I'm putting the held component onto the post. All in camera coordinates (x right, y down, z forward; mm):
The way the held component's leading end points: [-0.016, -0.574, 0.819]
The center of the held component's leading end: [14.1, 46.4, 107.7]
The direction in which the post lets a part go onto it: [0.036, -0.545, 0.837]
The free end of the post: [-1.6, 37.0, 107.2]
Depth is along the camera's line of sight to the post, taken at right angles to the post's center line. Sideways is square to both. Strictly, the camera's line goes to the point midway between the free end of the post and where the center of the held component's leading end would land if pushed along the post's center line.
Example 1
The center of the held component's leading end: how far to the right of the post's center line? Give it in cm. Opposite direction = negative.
1.55

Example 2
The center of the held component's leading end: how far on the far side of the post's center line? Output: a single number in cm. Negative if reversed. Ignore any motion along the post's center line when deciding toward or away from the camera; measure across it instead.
0.87

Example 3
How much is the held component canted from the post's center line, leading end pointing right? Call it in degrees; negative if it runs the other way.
-3

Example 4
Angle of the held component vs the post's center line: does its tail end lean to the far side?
Yes
